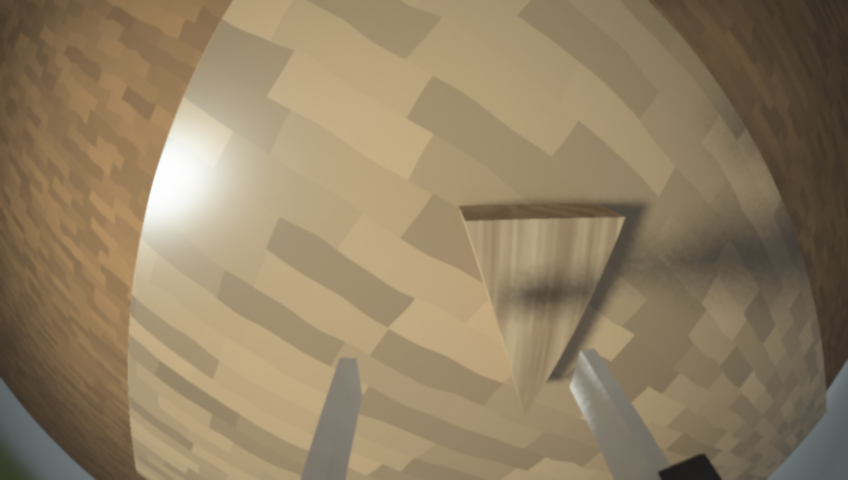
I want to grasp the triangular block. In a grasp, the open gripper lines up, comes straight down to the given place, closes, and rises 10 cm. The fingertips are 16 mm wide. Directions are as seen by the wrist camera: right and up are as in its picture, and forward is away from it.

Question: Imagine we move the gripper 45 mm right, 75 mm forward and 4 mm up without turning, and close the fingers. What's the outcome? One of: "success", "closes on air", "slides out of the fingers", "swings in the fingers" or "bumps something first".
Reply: success

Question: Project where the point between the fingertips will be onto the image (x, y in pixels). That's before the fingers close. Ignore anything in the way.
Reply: (532, 310)
